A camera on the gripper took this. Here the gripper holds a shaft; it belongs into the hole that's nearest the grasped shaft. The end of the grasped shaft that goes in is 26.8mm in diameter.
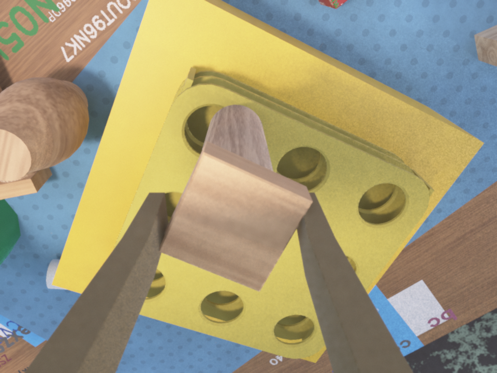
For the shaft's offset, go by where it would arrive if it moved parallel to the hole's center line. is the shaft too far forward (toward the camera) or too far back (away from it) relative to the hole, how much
too far forward, 1.0 mm
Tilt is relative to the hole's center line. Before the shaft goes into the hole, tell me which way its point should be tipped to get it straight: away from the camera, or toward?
Toward
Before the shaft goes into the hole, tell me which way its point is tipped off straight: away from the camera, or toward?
Away
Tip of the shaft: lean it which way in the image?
Left
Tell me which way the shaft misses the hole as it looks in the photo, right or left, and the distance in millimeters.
Right, 12.0 millimeters
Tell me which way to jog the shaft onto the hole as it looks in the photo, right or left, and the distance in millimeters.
Left, 12.0 millimeters
